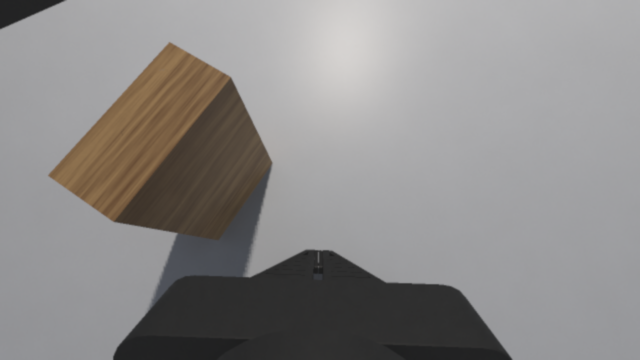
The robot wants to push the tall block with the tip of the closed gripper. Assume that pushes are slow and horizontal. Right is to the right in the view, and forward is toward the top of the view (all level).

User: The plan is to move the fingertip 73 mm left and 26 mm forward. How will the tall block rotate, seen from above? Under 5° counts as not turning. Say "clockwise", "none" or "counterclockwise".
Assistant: clockwise

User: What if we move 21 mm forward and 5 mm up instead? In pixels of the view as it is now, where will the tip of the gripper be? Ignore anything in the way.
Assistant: [318, 213]
